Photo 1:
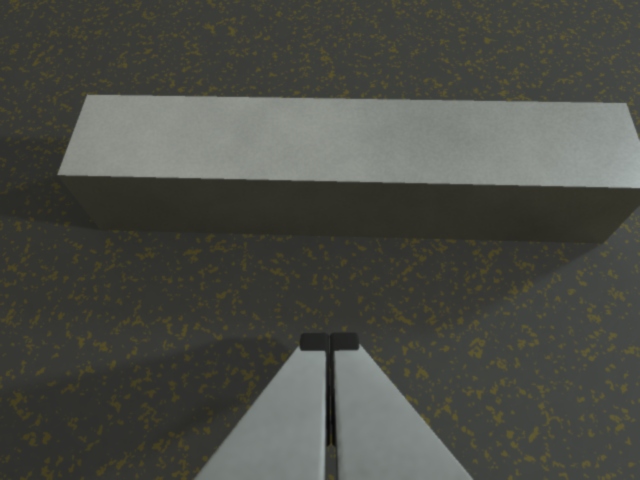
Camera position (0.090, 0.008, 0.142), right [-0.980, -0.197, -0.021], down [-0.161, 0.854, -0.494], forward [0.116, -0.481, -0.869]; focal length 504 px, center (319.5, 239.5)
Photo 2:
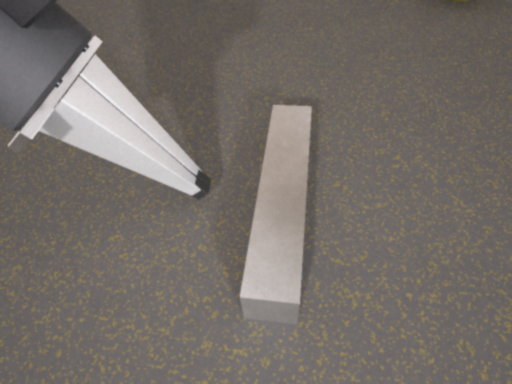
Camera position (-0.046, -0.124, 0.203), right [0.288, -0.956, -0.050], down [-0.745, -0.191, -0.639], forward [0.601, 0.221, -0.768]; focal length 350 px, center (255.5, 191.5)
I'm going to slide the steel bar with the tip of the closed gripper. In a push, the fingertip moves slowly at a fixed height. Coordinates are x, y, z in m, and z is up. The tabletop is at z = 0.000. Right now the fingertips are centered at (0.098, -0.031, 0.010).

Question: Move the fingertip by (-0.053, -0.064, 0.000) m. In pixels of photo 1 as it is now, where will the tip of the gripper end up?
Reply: (533, 189)

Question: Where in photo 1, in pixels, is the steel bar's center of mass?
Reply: (348, 170)

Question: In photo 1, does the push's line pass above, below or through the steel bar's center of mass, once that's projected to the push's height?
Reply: Below it

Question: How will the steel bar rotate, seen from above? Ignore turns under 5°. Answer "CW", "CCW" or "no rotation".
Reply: CCW

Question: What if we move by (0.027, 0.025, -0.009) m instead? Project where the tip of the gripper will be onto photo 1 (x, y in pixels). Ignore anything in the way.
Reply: (211, 433)

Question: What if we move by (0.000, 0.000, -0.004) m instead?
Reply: (329, 357)

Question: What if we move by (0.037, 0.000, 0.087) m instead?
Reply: (36, 88)
